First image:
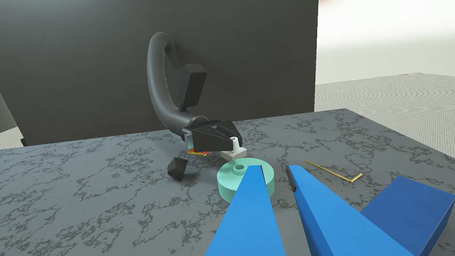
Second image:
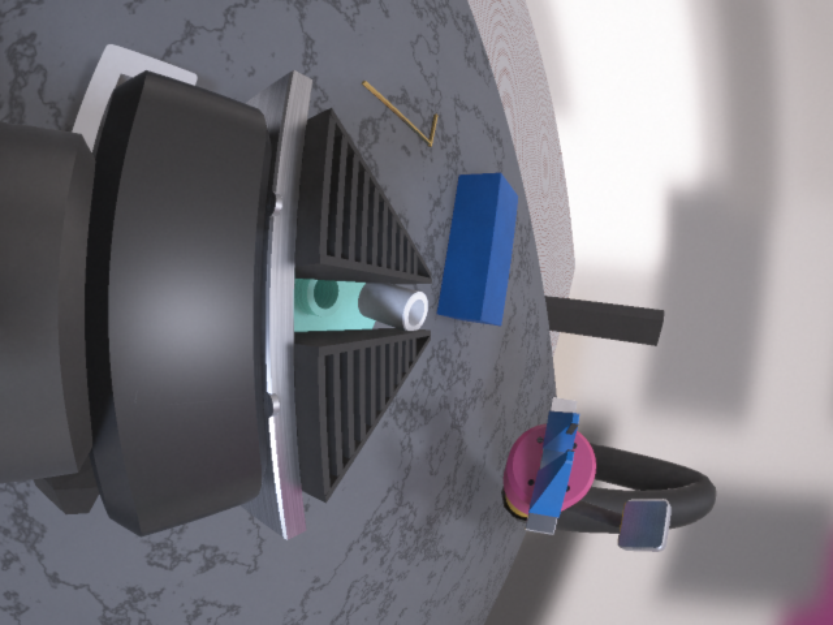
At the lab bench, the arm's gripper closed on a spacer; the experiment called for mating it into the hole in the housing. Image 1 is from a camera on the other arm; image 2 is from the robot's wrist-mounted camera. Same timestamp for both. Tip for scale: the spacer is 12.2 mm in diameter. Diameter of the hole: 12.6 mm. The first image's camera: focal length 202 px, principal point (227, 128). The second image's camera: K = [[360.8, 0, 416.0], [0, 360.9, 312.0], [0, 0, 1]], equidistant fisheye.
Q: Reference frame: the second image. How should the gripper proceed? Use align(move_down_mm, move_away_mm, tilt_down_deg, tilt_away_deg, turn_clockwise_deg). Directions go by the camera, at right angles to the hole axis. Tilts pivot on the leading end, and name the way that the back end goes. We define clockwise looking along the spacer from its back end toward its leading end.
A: align(-0.2, 4.6, -8, -1, 0)
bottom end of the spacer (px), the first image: (235, 149)
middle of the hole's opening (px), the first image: (239, 167)
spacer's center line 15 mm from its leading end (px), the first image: (233, 140)
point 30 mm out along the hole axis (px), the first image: (237, 148)
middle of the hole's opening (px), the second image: (326, 292)
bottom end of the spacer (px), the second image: (371, 298)
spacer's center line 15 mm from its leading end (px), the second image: (409, 310)
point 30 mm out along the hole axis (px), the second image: (390, 300)
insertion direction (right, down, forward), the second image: [-0.83, -0.12, 0.54]
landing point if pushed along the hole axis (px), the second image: (317, 291)
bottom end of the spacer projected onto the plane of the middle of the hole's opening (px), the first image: (237, 166)
